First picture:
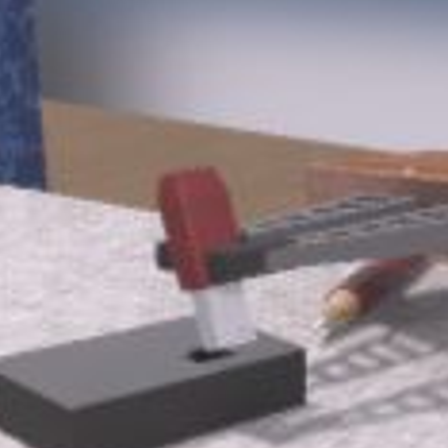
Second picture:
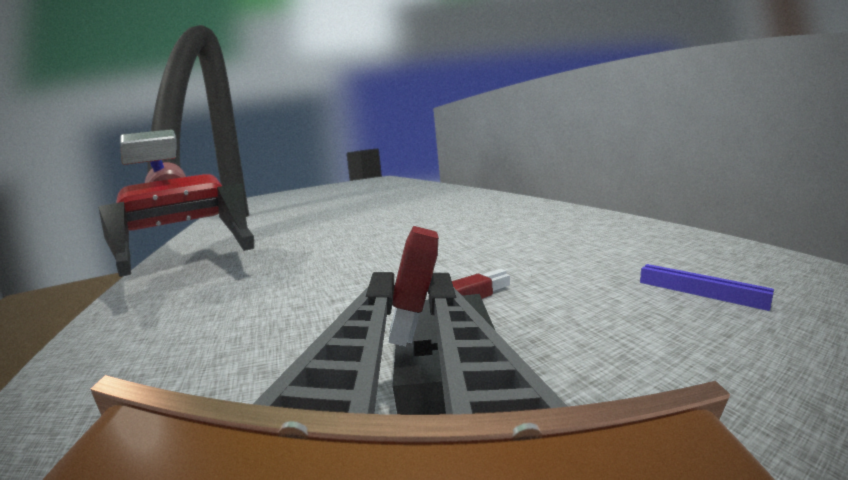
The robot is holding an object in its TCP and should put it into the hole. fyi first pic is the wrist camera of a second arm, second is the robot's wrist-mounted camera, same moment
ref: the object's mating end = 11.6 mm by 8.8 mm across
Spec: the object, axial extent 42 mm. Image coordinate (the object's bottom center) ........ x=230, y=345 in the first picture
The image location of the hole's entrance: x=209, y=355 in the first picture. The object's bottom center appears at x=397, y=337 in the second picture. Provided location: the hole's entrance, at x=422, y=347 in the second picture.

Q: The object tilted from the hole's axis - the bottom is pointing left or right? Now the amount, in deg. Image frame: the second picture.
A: 20° left
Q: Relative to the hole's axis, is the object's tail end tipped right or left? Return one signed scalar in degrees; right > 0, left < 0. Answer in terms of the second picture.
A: 20
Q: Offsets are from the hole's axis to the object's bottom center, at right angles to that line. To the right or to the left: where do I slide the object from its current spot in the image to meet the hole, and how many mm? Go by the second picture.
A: To the right, 9.1 mm
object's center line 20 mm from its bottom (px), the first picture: x=210, y=265
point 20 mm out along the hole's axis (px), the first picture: x=207, y=278
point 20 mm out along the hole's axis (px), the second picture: x=417, y=300
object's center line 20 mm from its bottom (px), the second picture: x=409, y=290
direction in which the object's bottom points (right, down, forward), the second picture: [-0.25, 0.95, 0.20]
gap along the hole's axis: 5.2 mm
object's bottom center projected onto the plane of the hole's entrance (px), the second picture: x=399, y=349
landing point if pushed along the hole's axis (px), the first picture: x=231, y=365
